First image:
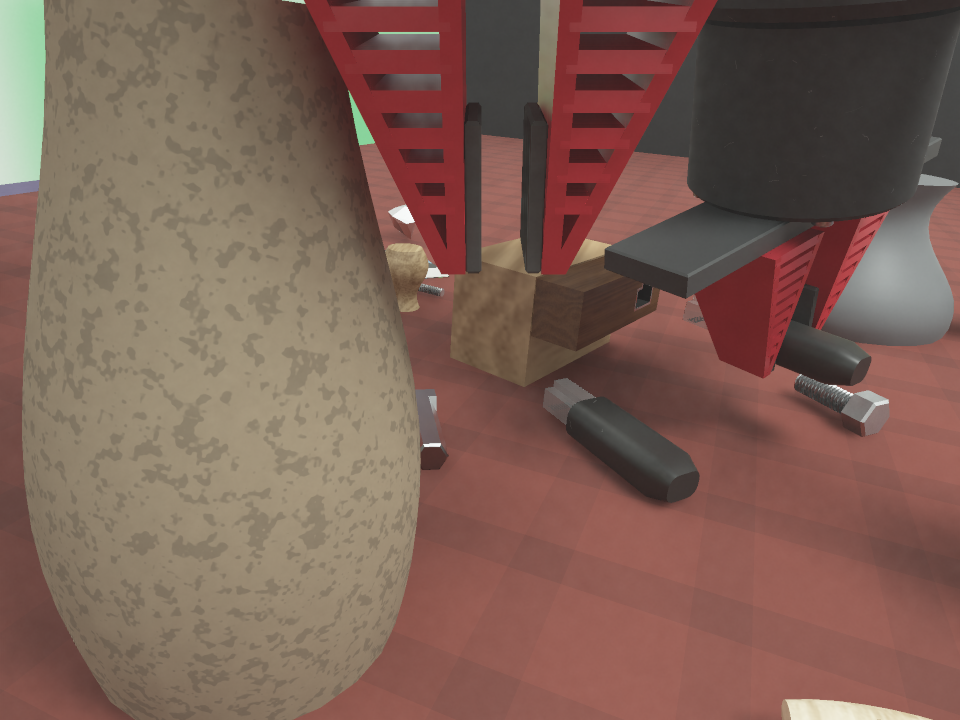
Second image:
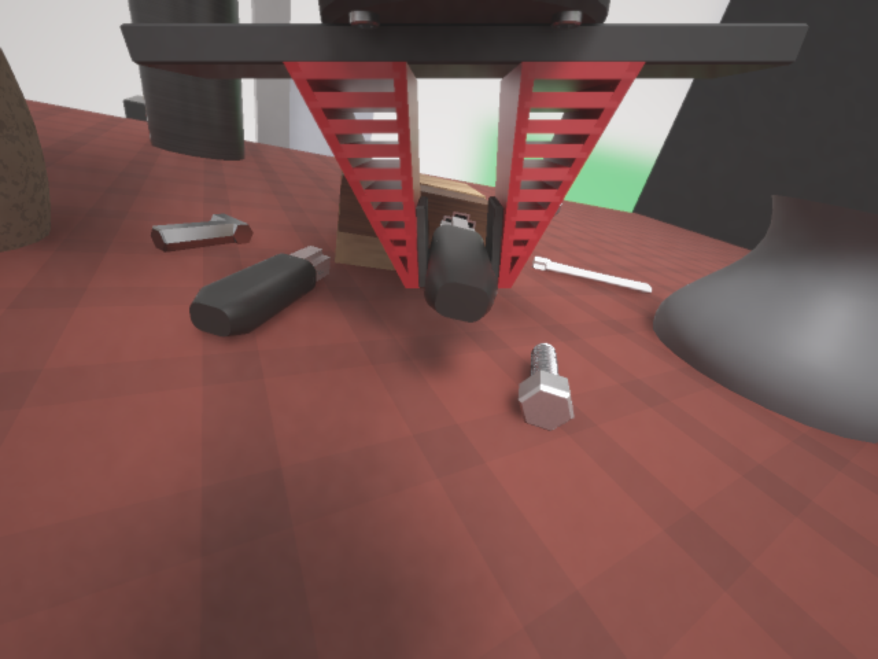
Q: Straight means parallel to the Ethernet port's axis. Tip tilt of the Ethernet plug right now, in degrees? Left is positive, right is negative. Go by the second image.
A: -12°
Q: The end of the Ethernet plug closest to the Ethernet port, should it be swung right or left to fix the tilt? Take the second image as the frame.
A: It should be swung left.
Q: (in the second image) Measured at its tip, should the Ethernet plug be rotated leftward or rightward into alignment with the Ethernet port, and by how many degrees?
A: Leftward, 12°
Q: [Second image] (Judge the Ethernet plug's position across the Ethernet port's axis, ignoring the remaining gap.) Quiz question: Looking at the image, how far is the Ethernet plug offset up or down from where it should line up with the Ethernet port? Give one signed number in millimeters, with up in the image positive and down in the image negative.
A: +4.6 mm
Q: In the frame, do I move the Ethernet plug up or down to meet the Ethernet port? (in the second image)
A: down
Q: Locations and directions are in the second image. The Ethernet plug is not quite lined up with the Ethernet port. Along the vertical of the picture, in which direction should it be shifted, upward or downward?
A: Downward
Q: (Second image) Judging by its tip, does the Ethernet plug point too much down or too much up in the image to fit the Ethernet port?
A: down
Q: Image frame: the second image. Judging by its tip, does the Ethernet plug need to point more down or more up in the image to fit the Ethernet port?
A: up
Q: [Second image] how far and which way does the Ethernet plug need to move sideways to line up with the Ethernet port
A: 6.3 mm right
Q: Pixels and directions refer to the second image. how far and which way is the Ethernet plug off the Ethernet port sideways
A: 6.3 mm left
